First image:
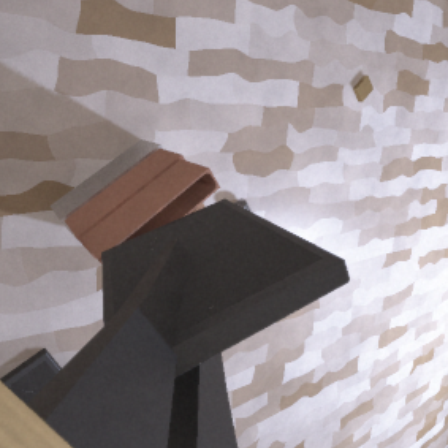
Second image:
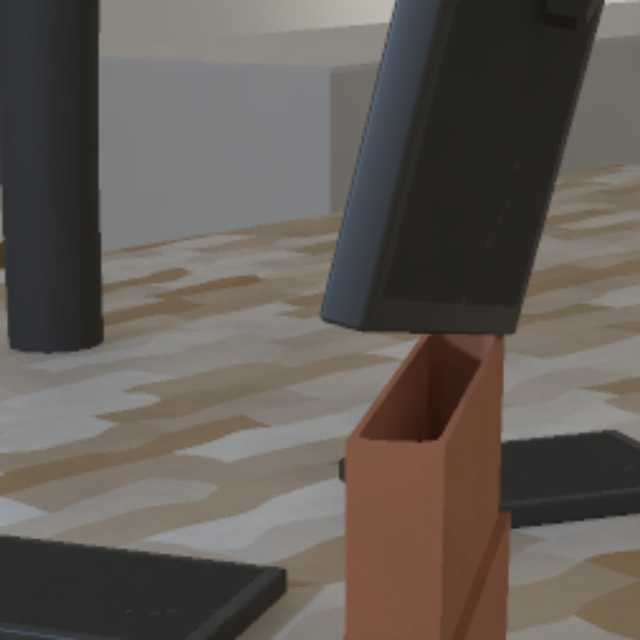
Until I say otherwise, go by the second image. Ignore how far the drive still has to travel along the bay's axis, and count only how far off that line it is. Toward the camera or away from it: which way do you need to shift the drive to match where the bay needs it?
Toward

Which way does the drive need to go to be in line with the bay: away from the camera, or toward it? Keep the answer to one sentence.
It needs to go toward the camera.

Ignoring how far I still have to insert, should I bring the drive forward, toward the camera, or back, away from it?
I should bring it forward.

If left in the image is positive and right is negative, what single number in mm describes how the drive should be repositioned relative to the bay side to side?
-1.5 mm

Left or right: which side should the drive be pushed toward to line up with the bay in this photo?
right

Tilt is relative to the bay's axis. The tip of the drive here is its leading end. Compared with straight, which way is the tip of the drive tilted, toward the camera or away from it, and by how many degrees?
Toward the camera, 8°

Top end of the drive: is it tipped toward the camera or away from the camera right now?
away

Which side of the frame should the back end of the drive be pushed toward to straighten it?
Left

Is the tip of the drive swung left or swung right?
It's swung left.

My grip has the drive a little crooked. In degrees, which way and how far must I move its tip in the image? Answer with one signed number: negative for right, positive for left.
-13°
